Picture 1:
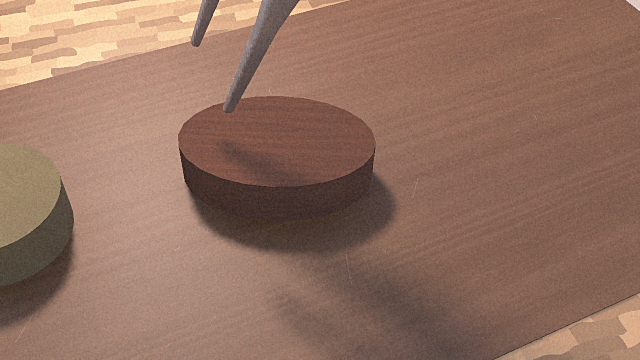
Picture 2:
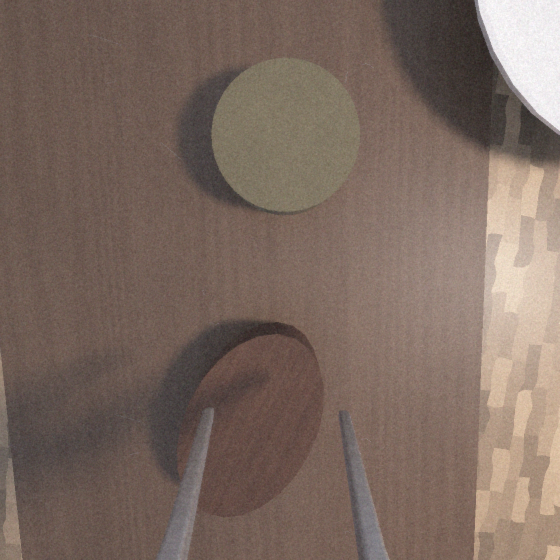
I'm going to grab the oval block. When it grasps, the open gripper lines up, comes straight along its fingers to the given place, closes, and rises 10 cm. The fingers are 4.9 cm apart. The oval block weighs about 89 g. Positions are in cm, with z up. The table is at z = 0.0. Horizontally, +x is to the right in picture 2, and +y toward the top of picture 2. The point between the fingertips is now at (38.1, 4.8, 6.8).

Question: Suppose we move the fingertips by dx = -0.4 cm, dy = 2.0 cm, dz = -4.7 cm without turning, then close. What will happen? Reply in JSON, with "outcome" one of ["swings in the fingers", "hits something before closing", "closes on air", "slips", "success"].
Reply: {"outcome": "slips"}
